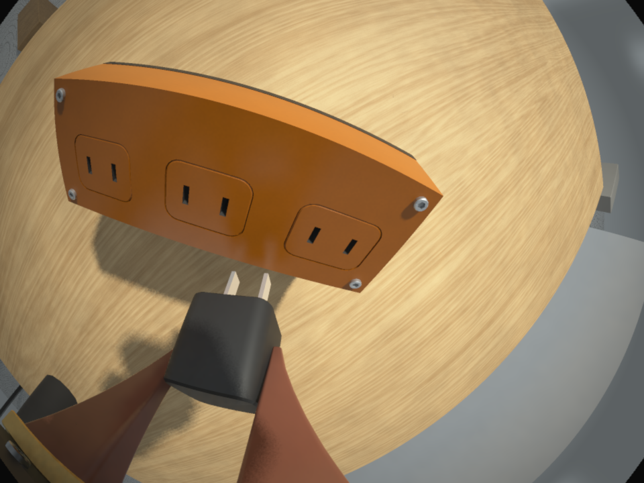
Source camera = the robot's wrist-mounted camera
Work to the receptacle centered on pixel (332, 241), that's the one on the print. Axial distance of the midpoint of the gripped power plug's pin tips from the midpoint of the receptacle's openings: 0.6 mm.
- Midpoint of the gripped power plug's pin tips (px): (251, 277)
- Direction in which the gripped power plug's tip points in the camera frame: [0.04, -0.66, 0.75]
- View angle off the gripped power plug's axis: 53 deg
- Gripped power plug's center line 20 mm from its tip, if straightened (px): (241, 324)
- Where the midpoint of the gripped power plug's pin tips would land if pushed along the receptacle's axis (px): (251, 275)

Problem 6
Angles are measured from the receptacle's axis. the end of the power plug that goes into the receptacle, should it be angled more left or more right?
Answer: left

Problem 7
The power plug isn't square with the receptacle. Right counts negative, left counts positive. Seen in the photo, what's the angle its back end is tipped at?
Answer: 3°

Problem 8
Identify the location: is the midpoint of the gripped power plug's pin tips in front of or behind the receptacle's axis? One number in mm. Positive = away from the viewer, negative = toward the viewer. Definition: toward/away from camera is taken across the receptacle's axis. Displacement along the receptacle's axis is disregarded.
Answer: 22.2

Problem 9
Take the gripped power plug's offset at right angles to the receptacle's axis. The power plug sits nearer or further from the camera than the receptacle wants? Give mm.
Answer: Further, 22.2 mm.

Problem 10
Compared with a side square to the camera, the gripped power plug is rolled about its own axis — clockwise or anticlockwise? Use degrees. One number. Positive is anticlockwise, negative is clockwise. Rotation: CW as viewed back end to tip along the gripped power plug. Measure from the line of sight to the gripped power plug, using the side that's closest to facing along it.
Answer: 23

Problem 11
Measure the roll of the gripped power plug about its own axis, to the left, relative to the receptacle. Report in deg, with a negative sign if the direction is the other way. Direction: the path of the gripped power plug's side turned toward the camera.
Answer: 24
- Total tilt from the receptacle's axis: 3 deg
